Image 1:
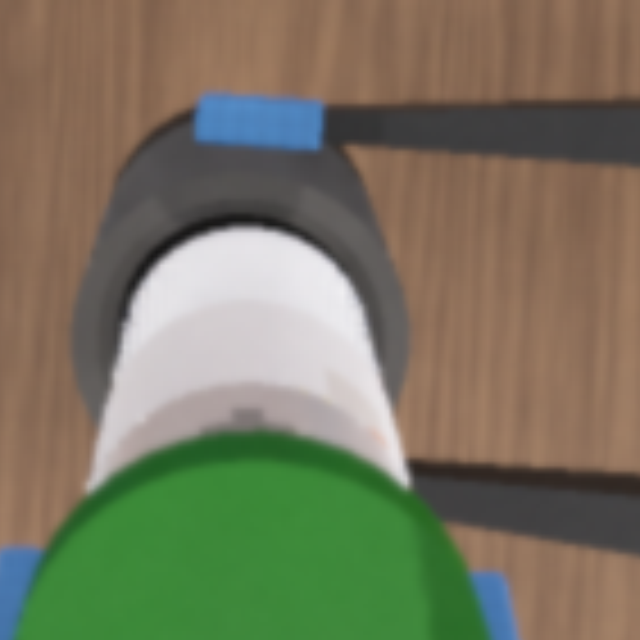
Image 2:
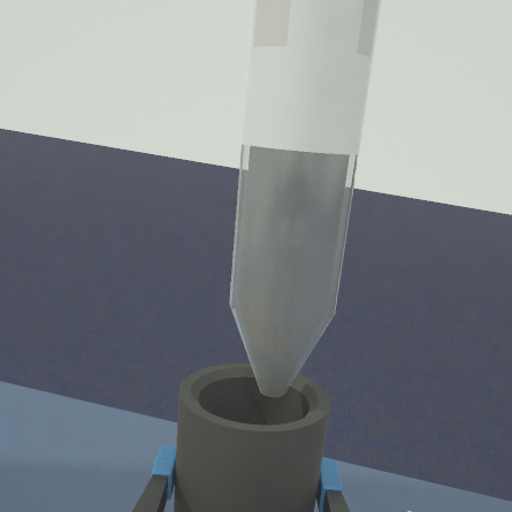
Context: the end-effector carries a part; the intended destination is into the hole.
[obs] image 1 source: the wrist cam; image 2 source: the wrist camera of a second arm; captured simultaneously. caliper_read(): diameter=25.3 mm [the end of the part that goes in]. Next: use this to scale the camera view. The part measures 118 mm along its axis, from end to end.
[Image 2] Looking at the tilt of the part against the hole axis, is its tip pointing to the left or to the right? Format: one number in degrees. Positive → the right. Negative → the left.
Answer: 0

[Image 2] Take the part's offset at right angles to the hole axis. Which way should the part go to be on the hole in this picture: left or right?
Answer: left

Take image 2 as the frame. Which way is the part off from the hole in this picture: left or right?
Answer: right
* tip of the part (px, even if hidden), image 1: (244, 304)
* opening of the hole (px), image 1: (240, 340)
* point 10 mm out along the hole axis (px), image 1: (240, 361)
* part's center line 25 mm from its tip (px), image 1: (245, 355)
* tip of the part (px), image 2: (272, 391)
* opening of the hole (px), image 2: (254, 393)
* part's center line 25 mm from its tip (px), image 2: (283, 297)
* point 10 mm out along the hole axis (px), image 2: (258, 357)
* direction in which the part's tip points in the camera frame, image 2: [-0.08, 0.92, 0.38]
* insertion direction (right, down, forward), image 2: [-0.08, 0.92, 0.38]
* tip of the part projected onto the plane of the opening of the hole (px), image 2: (272, 395)
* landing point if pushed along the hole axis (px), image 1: (244, 302)

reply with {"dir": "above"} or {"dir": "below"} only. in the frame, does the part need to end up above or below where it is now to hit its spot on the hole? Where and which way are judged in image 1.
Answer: {"dir": "below"}

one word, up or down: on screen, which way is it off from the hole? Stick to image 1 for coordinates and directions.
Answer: up

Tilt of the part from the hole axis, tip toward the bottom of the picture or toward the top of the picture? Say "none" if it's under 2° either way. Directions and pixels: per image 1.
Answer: none
